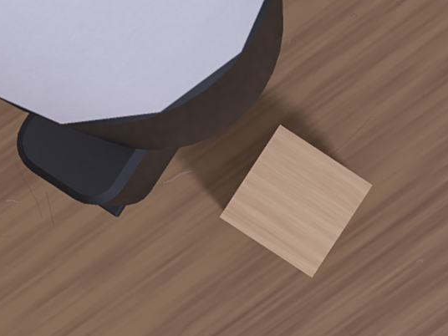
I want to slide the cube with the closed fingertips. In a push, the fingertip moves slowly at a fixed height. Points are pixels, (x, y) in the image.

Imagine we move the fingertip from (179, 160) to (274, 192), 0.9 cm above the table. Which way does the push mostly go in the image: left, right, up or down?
right

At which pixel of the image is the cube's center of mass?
(295, 201)

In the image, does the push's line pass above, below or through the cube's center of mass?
Through it

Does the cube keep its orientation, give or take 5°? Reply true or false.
true
